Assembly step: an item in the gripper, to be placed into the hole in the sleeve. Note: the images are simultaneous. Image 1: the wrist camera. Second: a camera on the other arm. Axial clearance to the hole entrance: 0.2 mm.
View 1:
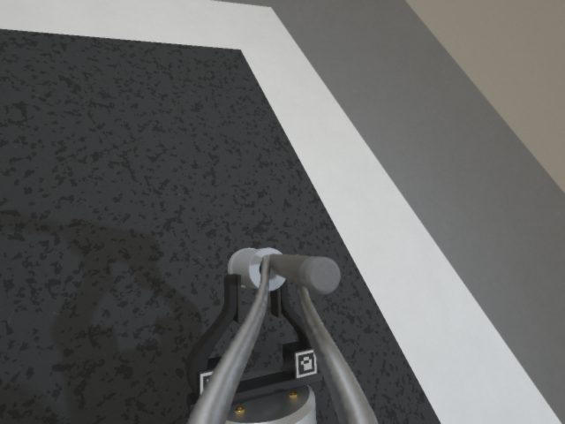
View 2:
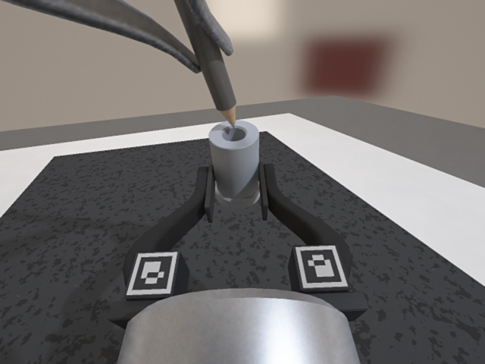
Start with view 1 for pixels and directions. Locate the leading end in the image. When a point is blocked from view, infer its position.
(269, 261)

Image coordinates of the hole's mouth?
(269, 269)

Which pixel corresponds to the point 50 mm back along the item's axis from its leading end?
(288, 266)

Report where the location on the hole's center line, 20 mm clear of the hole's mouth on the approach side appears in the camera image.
(283, 270)

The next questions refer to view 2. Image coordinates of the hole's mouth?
(233, 133)

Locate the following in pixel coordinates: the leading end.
(234, 128)

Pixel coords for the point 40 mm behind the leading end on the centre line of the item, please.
(205, 45)

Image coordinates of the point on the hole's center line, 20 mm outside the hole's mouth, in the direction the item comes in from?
(230, 94)

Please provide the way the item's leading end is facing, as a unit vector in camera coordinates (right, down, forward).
[0.26, 0.65, 0.72]

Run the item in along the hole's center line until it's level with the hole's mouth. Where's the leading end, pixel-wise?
(234, 128)

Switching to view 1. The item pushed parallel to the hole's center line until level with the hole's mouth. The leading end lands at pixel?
(269, 261)

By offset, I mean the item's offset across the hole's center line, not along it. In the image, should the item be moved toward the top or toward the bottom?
Bottom

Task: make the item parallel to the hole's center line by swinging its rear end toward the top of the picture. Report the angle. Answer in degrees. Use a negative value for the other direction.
+3

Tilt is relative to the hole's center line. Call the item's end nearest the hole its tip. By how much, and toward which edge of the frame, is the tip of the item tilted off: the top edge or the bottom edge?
3° toward the top edge

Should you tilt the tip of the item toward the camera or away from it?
toward

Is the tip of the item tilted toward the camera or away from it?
away

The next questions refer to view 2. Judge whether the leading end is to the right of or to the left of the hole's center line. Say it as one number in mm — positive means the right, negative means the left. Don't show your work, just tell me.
+0.5

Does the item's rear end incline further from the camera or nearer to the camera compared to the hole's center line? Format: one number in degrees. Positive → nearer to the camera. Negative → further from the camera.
+1

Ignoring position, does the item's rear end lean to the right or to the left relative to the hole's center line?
left
